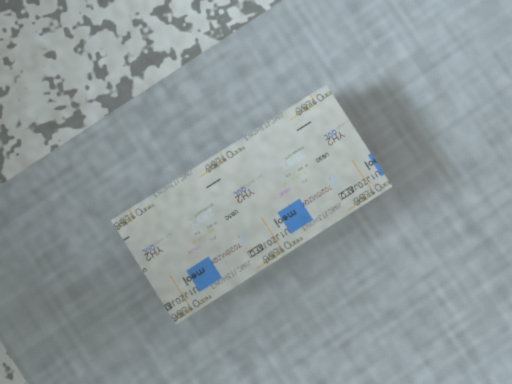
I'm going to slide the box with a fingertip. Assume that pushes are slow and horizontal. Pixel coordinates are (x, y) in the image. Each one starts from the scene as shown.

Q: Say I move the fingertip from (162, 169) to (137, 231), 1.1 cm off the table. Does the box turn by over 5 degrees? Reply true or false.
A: true

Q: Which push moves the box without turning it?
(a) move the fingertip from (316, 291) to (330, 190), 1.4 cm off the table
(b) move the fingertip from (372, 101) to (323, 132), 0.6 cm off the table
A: (b)

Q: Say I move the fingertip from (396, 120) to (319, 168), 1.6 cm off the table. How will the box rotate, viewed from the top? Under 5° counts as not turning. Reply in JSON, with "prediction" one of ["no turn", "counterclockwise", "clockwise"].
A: {"prediction": "no turn"}

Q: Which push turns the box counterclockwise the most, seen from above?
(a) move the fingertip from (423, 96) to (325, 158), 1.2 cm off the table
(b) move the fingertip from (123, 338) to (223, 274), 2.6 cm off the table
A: (b)

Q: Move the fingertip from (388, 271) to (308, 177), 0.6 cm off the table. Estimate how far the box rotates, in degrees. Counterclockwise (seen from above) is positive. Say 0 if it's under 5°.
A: 25

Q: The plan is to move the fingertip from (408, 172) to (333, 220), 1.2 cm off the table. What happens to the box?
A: It slides, and turns clockwise by about 10° (seen from above).

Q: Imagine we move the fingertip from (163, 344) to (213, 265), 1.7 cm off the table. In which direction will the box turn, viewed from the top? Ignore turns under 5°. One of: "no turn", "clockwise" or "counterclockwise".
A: no turn

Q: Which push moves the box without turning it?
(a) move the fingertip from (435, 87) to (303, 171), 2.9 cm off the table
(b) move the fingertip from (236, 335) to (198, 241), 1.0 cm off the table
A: (a)

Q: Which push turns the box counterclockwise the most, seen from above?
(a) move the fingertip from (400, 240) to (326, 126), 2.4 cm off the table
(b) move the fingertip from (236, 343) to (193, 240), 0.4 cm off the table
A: (a)
